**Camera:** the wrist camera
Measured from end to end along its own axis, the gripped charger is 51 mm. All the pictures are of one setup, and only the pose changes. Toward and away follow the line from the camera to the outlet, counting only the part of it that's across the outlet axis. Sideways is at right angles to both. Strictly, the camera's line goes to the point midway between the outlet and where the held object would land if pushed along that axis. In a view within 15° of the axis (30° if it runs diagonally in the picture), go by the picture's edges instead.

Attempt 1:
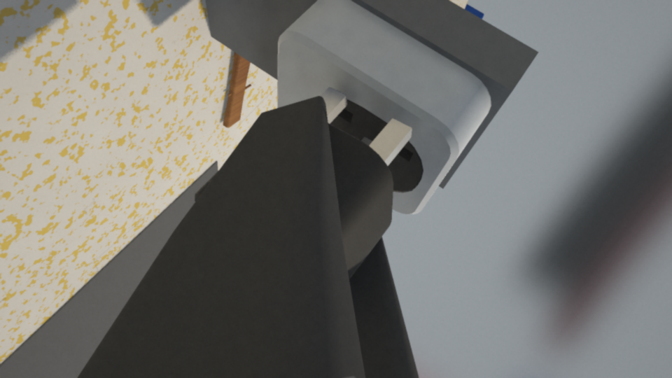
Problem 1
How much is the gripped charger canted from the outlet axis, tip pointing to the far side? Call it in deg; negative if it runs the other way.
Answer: -1

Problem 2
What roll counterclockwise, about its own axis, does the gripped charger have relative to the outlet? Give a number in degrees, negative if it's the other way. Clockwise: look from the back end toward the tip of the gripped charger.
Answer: 13

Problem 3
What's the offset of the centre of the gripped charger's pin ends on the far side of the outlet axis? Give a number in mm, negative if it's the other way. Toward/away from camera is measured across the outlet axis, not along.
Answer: -11.9
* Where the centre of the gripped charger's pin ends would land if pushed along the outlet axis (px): (373, 127)

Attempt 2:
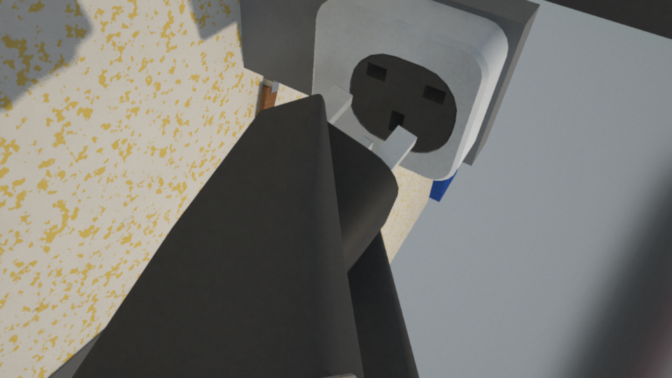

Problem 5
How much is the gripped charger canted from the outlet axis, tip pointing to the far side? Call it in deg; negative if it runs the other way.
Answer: -15

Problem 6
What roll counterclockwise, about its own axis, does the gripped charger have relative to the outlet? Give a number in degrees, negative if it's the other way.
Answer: -10

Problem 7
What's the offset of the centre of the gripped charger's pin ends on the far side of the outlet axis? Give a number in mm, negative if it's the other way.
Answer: -9.7
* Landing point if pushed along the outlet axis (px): (412, 86)

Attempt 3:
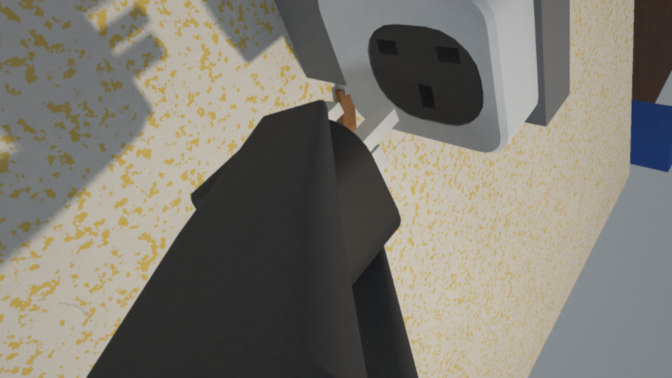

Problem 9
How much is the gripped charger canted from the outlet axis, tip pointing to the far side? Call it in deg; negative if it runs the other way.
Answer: 0

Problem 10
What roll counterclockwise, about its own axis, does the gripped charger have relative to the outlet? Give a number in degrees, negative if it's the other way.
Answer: 7

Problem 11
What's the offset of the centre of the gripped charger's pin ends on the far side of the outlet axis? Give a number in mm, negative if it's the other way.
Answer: 5.5
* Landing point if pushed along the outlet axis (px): (416, 87)

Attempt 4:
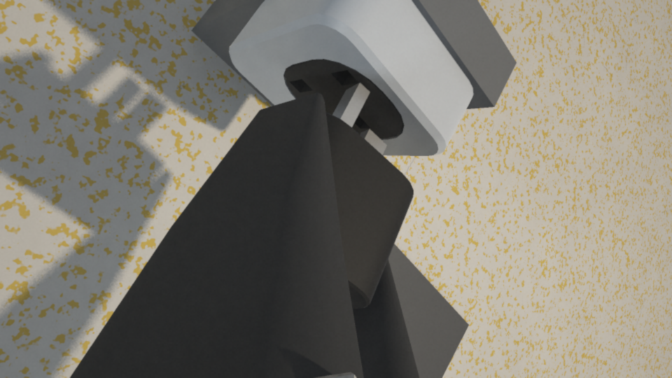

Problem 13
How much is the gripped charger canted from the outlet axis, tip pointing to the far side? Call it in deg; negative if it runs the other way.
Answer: 10

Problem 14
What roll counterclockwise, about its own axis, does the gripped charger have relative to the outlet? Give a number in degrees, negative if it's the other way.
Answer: 9
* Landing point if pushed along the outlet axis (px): (362, 115)

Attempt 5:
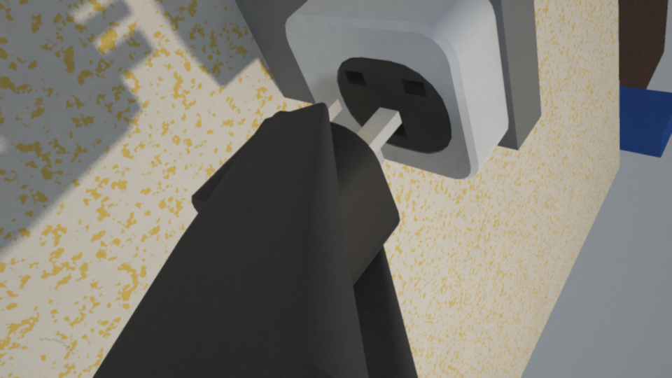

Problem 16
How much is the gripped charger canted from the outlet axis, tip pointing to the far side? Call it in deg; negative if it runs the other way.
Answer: 0

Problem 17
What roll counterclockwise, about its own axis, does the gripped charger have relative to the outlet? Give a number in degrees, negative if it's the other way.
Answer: 0

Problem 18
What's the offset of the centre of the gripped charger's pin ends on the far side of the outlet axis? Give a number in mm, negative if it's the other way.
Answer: 0.0
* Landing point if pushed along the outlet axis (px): (391, 107)

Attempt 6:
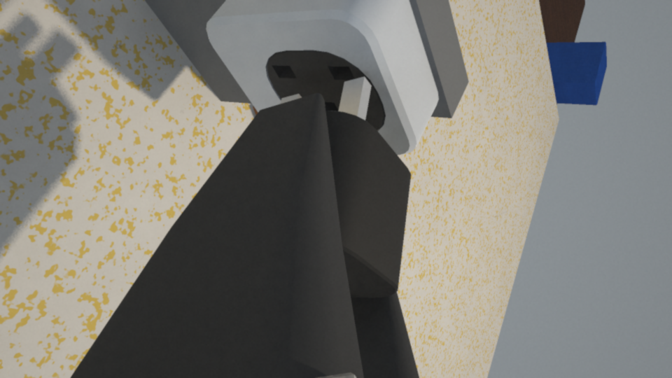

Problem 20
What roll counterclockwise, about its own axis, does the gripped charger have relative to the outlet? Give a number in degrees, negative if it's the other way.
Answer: 6

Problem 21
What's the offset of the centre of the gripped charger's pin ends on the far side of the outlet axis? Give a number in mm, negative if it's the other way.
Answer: -6.9
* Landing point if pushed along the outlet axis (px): (349, 96)

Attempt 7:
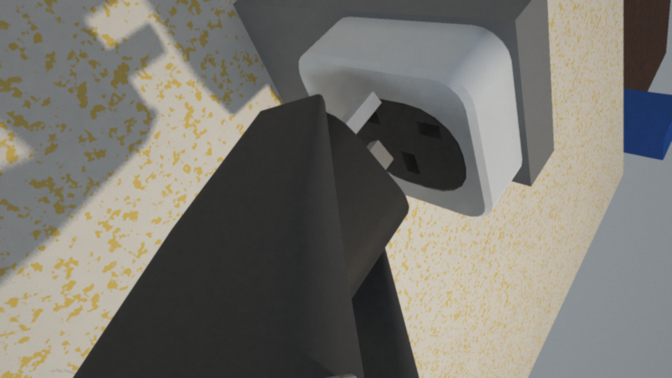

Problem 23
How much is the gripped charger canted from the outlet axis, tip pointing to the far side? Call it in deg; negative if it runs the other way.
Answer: 3

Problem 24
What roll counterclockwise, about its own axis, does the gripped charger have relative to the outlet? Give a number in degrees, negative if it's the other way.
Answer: 26

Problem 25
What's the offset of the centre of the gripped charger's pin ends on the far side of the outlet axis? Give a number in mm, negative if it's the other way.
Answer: -1.3
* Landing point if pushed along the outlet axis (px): (377, 120)
